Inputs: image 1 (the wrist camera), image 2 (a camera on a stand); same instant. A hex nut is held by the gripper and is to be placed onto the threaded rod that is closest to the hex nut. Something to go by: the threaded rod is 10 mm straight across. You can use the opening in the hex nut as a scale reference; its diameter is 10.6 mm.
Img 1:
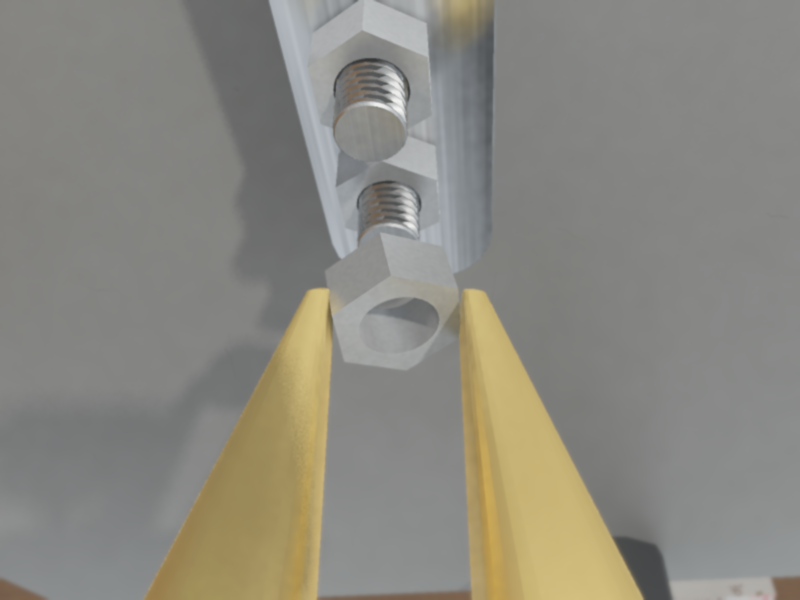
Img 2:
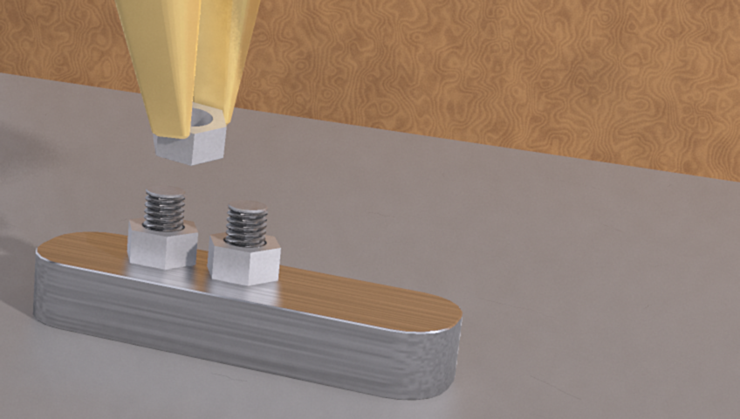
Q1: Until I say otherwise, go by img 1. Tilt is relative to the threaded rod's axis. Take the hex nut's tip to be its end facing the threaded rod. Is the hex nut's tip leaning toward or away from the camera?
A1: It's leaning away from the camera.
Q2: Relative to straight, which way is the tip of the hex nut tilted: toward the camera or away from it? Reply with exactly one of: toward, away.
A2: away
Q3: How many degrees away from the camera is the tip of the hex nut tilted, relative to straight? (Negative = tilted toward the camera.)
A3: 7.4°
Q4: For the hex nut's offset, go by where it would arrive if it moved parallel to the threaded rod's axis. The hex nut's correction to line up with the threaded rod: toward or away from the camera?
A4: Away
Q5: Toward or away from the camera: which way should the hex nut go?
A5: Away from the camera
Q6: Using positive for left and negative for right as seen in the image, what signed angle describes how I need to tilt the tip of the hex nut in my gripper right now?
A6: -10.4°
